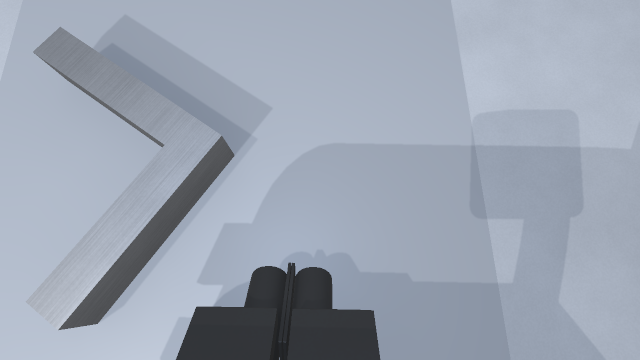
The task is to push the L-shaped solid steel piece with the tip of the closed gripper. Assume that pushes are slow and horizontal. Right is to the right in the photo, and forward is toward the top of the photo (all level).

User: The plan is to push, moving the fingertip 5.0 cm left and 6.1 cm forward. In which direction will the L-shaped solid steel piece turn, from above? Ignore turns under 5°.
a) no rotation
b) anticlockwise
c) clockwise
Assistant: b

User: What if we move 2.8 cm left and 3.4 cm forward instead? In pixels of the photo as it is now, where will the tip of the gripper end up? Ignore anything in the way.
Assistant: (218, 180)

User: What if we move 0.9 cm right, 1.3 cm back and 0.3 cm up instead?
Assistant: (316, 316)

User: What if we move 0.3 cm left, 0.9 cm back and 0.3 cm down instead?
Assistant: (283, 303)
